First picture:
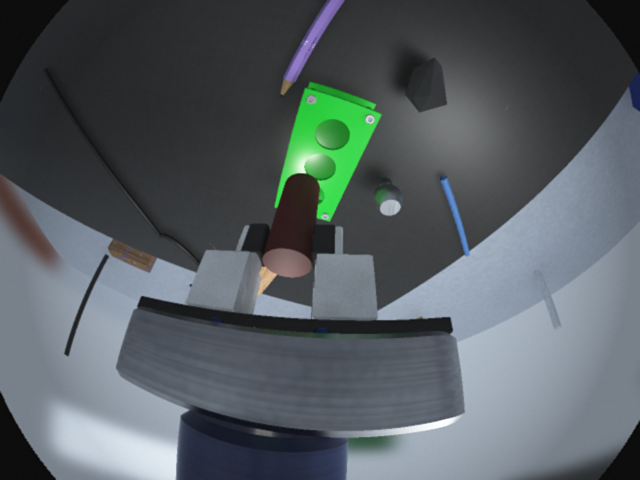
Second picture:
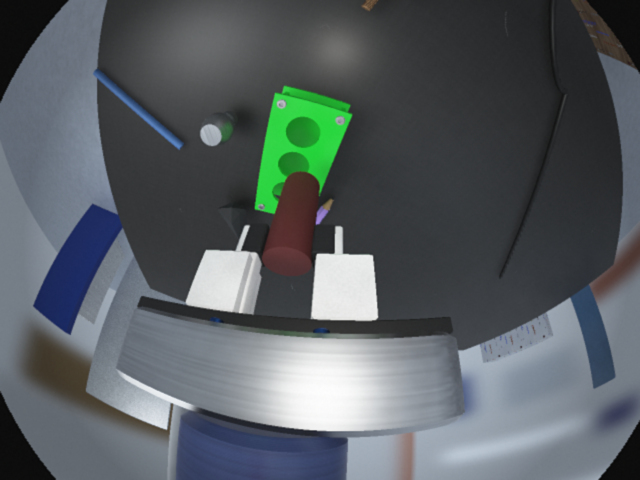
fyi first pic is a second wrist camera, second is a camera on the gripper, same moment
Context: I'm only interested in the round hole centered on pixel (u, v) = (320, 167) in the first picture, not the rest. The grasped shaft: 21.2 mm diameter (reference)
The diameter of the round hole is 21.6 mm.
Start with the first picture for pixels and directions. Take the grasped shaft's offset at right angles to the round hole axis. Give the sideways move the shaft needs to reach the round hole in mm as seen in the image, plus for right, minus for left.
+8.9 mm
